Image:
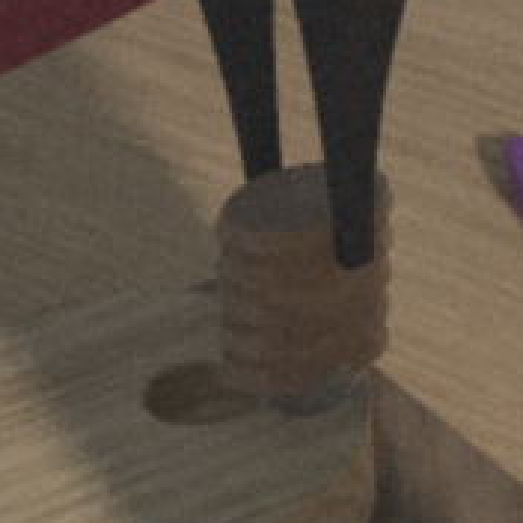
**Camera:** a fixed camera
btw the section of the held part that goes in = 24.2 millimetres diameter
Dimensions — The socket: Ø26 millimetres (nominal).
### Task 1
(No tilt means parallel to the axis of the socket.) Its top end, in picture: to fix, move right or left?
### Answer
left

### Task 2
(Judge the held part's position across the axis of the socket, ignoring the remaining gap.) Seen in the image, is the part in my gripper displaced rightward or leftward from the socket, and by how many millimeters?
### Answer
Rightward, 21 mm

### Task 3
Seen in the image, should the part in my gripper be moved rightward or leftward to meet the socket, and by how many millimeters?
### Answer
Leftward, 21 mm

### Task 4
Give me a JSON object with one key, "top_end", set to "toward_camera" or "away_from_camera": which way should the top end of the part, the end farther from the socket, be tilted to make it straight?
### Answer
{"top_end": "away_from_camera"}

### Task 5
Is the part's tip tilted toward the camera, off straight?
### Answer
No.

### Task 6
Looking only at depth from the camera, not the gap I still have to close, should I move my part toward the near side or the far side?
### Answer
Toward the far side.

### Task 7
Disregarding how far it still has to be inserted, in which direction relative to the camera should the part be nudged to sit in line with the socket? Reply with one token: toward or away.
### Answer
away
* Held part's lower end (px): (303, 393)
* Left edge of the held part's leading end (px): (264, 394)
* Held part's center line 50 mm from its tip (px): (306, 196)
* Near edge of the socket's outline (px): (206, 422)
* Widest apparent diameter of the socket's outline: 122 px
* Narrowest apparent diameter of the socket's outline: 64 px
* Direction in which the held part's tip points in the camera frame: [-0.11, 0.77, 0.63]
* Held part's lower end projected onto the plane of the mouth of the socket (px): (304, 397)
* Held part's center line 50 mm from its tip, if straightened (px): (282, 188)
